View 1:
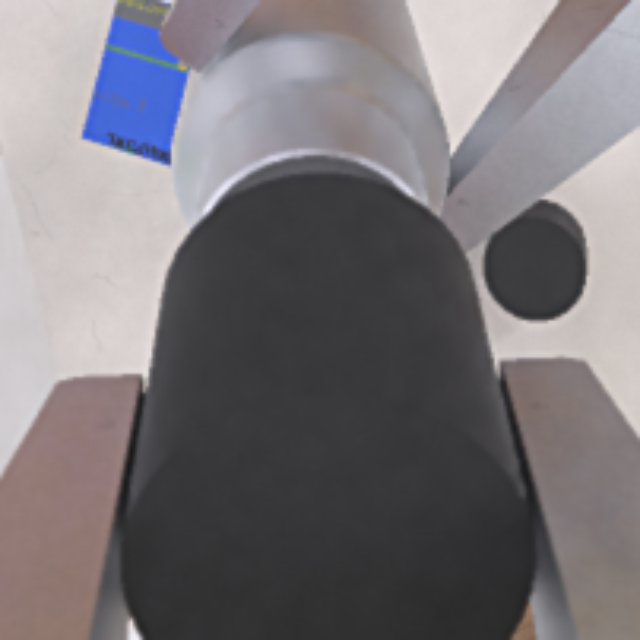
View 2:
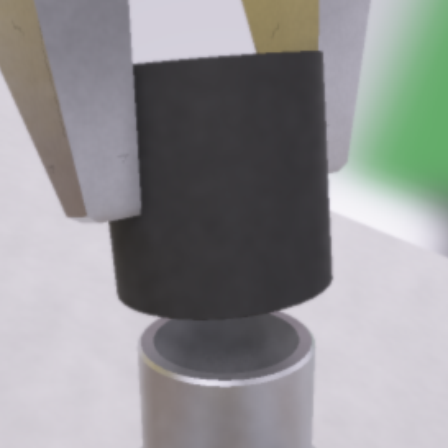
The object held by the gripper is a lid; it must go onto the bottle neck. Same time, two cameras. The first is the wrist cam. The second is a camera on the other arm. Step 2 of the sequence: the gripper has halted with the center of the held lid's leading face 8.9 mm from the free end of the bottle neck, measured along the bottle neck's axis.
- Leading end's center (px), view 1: (319,311)
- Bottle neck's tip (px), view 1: (314,269)
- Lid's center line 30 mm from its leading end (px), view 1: (328,556)
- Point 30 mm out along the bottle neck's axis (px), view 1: (320,448)
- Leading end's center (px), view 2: (224,282)
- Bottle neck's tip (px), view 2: (226,337)
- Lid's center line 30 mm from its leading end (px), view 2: (207,71)
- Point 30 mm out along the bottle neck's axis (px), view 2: (224,137)
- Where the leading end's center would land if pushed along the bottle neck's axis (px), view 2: (225,338)
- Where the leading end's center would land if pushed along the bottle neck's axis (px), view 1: (317,267)
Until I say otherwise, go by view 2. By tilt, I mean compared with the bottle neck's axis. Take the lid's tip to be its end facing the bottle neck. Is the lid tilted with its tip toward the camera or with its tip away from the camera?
It's tilted 5° with its tip toward the camera.
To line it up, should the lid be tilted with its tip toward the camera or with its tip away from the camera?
Tilt it 5° with its tip away from the camera.
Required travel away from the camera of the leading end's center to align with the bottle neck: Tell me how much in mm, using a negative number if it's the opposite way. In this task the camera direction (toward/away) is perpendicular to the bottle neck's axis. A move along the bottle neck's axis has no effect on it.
0.4
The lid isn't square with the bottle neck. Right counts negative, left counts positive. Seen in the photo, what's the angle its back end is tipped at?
4°
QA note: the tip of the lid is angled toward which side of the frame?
Right
